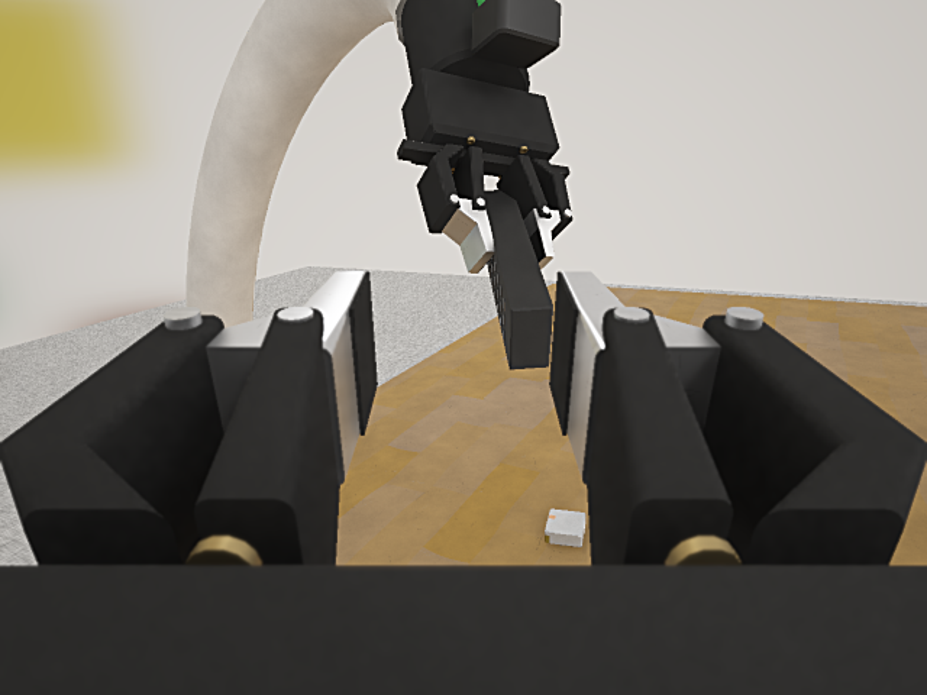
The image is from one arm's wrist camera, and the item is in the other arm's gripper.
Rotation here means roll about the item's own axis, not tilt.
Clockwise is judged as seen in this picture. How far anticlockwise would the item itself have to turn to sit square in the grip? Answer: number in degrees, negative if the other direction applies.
-18
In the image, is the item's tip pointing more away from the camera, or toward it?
toward
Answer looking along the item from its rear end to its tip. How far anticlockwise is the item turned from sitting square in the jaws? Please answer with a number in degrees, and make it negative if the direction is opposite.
-18
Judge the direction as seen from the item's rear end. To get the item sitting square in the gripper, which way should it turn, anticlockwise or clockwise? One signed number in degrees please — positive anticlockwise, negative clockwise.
18
